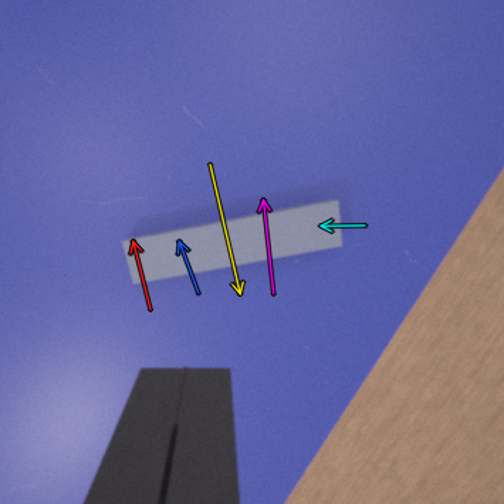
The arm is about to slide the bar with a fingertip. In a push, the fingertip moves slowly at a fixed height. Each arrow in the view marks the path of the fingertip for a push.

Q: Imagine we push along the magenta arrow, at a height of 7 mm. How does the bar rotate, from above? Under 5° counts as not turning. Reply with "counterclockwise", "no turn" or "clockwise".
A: counterclockwise
